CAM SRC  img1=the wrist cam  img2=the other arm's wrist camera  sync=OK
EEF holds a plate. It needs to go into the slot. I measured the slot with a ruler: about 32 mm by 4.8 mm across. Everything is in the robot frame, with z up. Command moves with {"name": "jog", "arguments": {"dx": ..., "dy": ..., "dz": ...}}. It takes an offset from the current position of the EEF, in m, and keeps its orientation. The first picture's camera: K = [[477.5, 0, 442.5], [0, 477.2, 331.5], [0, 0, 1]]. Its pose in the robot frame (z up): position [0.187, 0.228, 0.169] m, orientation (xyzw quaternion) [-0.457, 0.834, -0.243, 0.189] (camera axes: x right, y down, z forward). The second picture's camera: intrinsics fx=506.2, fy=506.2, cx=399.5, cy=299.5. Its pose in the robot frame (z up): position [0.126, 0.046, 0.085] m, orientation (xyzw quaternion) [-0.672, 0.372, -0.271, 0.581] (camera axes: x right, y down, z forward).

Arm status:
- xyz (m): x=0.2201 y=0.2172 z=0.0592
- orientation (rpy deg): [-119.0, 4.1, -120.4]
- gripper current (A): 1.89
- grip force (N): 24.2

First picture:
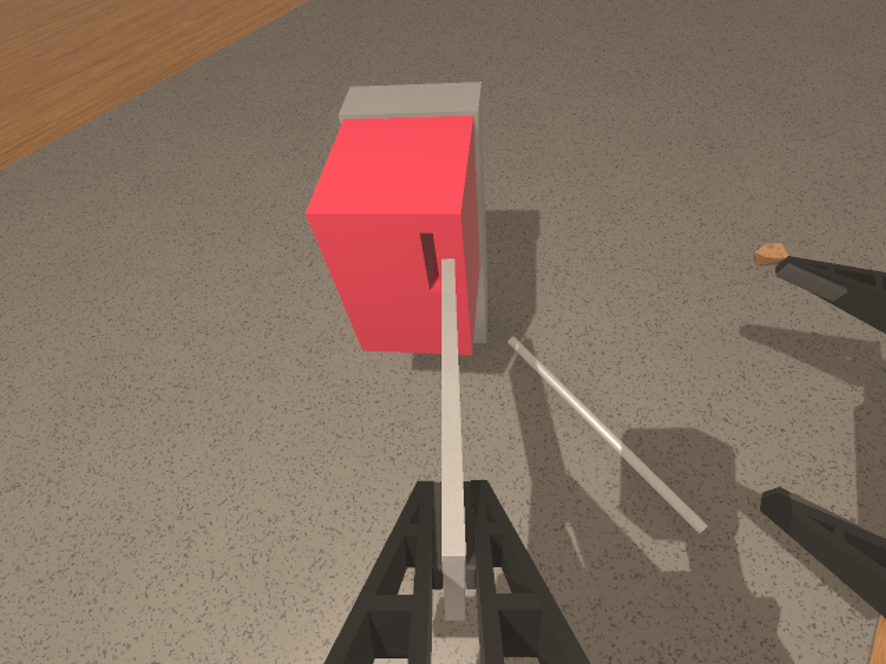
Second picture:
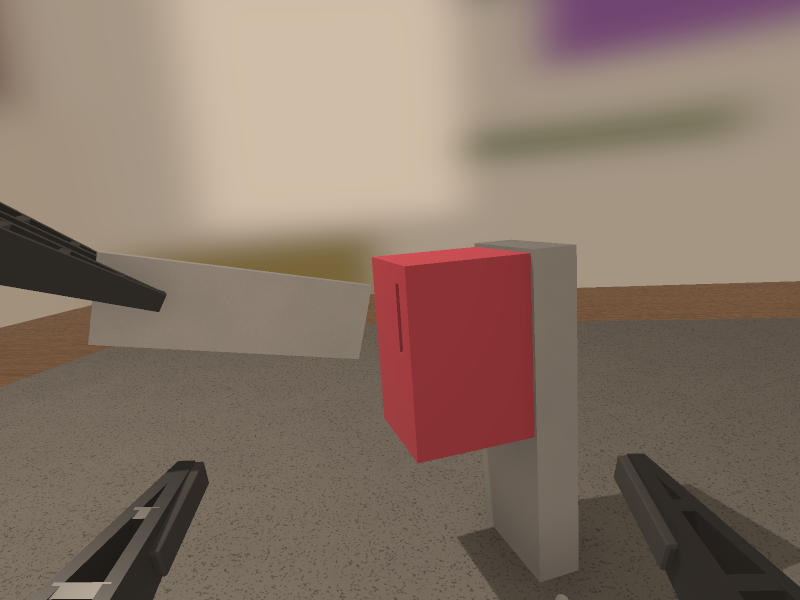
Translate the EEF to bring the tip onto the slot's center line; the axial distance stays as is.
{"name": "jog", "arguments": {"dx": 0.0053, "dy": 0.0070, "dz": -0.0029}}
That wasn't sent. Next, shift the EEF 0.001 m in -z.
{"name": "jog", "arguments": {"dx": 0.0000, "dy": 0.0000, "dz": -0.0010}}
